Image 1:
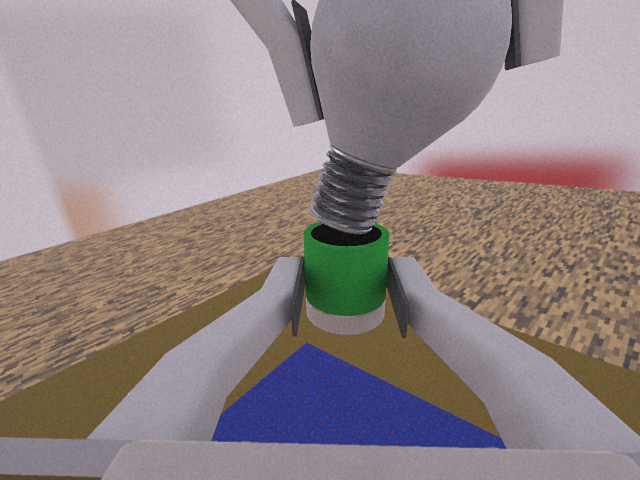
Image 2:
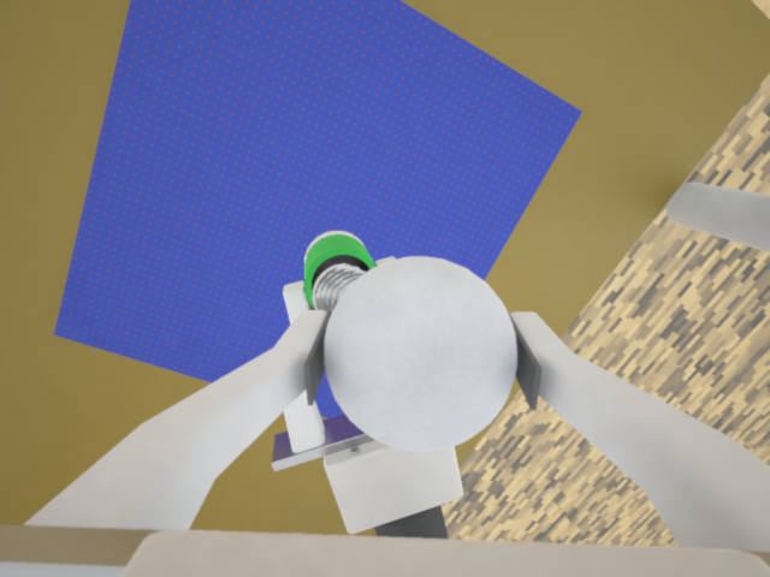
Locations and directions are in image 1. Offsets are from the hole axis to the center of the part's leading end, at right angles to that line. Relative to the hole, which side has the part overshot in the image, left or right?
Left

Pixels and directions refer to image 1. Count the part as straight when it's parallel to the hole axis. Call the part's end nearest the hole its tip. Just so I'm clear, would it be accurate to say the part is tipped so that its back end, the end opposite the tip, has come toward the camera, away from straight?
Yes

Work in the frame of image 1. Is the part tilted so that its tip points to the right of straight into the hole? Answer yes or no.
no

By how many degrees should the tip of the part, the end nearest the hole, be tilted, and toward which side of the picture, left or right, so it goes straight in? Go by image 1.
19° to the right

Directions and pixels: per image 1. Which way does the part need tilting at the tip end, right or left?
Right
